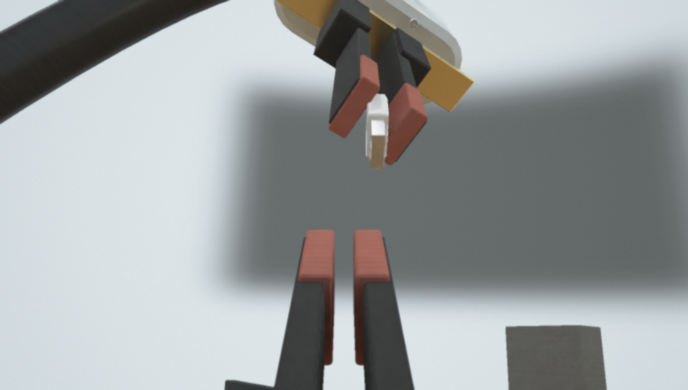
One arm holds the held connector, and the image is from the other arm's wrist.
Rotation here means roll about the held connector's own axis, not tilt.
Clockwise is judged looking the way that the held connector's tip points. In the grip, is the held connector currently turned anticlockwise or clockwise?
clockwise

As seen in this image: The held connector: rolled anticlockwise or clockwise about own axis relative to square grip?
anticlockwise

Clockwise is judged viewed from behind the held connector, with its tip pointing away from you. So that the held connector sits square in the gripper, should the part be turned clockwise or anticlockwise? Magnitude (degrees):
32 degrees anticlockwise
